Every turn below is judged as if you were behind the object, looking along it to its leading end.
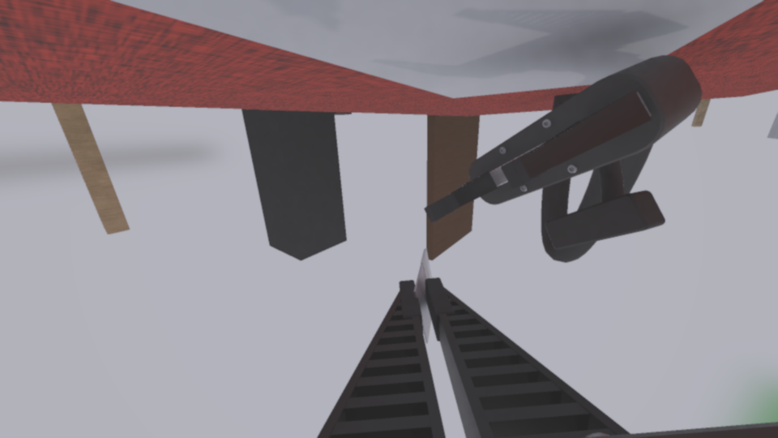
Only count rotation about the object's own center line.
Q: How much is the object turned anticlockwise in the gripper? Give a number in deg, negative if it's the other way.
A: 8
